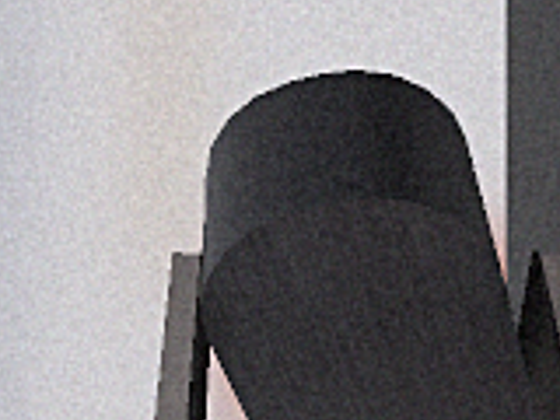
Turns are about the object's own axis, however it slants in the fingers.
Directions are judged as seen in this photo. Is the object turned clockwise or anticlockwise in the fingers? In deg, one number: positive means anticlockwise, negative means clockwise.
17

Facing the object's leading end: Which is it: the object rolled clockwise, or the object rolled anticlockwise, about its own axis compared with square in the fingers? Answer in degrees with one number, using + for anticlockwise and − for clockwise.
-17

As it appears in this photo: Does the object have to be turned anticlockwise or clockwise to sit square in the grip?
Clockwise
